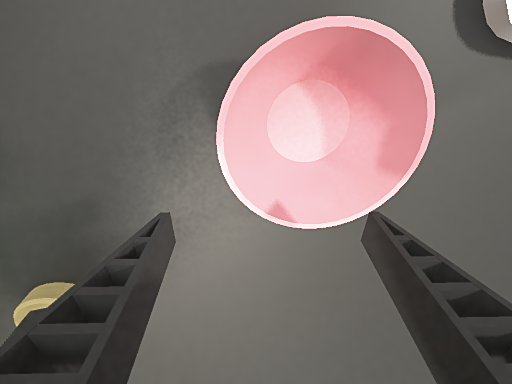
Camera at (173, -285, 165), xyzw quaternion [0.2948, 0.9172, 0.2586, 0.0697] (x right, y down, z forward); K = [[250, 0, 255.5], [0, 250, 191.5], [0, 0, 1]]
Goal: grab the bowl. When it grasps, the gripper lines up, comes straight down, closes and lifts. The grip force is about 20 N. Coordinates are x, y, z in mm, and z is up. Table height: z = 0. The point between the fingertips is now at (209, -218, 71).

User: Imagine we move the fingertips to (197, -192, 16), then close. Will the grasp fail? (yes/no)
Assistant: yes
